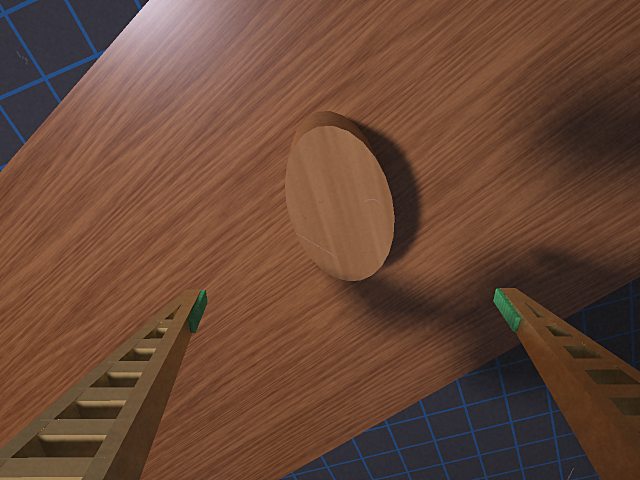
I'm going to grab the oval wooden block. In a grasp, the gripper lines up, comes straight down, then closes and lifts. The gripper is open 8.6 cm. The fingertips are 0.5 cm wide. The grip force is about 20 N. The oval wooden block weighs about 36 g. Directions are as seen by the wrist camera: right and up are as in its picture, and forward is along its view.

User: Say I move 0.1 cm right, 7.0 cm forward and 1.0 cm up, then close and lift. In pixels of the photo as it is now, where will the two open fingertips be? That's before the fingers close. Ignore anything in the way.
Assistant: (249, 253) and (433, 253)

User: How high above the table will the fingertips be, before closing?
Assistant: 0.6 cm

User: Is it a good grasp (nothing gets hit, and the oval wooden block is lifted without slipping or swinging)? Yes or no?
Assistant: No

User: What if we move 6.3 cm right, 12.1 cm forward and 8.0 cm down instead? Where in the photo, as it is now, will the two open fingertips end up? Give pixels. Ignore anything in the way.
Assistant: (369, 403) and (515, 402)

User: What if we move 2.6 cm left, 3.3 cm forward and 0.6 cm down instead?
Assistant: (161, 301) and (388, 300)

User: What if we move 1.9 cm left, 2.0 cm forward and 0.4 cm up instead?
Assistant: (167, 276) and (415, 275)

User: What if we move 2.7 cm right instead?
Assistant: (296, 295) and (582, 294)
